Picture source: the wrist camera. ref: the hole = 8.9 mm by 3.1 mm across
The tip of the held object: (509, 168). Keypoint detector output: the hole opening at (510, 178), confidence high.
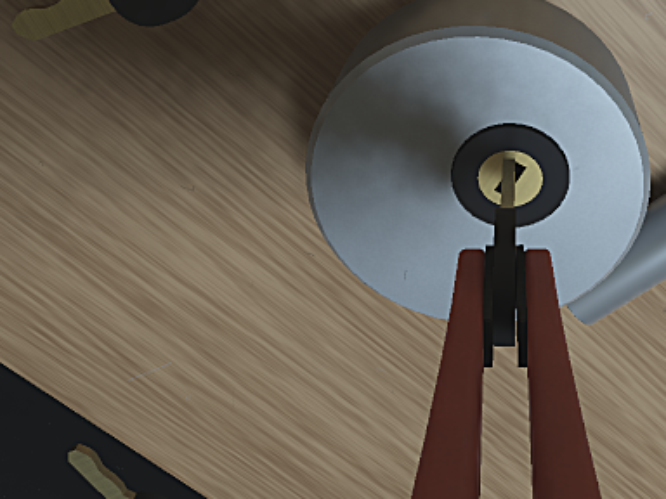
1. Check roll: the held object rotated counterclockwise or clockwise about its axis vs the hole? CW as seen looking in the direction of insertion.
counterclockwise
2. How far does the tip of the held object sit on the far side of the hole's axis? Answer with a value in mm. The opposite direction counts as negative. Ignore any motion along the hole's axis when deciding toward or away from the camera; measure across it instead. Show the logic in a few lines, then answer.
Tip at (509, 168), hole at (510, 178)
Gap along the axis ≈ 1.7 mm
Pushed straight in, it lands at (509, 164)
Its miss has a component of 14.7 px toward the camera
Scale that way ≈ 3.92 px/mm
Offset = 14.7 / 3.92 = 3.8 mm
Answer: -3.8
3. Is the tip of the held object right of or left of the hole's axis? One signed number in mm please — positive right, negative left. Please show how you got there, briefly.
Tip at (509, 168), hole at (510, 178)
Gap along the axis ≈ 1.7 mm
Pushed straight in, it lands at (509, 164)
Its miss has a component of 1.5 px left
Scale that way ≈ 4.52 px/mm
Offset = 1.5 / 4.52 = 0.3 mm
Answer: -0.3
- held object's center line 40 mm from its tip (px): (505, 284)
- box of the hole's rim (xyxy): [493, 160, 526, 196]
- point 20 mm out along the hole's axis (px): (508, 230)
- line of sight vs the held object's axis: 30°
